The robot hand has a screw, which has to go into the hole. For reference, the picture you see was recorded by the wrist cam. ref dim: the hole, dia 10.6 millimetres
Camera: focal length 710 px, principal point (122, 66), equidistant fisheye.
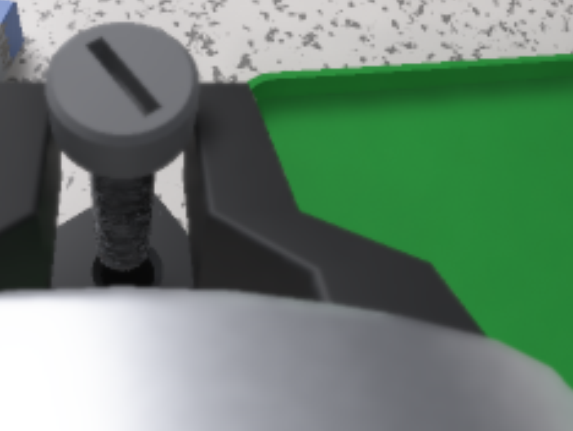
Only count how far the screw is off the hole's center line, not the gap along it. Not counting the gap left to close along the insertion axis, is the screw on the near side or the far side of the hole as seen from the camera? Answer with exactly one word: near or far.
far
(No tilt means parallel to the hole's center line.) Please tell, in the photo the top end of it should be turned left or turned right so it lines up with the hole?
left
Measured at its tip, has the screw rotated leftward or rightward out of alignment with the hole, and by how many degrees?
Leftward, 2°
